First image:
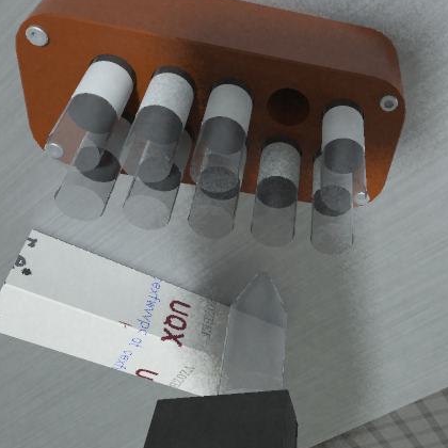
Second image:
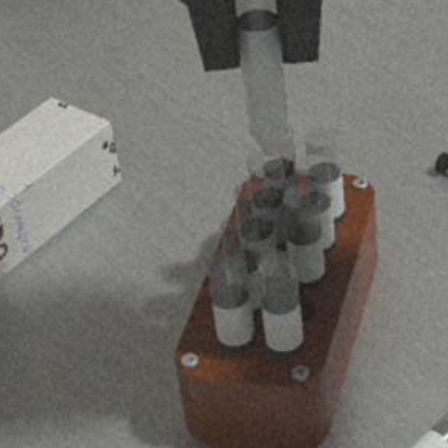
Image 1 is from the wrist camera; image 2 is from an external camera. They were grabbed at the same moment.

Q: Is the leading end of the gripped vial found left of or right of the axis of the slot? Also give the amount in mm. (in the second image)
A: left, 3 mm
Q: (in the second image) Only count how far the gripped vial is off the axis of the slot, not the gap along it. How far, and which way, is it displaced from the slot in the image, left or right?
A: 3 mm left
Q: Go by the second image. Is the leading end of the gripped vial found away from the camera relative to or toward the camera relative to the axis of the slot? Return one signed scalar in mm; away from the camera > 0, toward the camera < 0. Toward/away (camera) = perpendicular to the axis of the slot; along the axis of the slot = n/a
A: 2
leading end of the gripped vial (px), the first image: (263, 276)
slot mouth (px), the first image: (288, 107)
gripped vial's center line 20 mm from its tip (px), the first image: (252, 365)
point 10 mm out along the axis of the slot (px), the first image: (286, 130)
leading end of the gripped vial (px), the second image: (271, 155)
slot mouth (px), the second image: (296, 310)
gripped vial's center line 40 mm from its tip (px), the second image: (257, 24)
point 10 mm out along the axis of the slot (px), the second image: (294, 284)
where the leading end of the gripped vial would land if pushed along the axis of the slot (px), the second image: (287, 306)
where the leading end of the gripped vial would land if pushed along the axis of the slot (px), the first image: (281, 117)
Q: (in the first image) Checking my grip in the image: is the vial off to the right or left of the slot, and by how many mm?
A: Left, 1 mm
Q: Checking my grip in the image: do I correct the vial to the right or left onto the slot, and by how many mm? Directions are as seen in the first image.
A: Right, 1 mm
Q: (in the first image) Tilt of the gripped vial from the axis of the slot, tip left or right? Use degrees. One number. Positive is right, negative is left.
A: 0.0
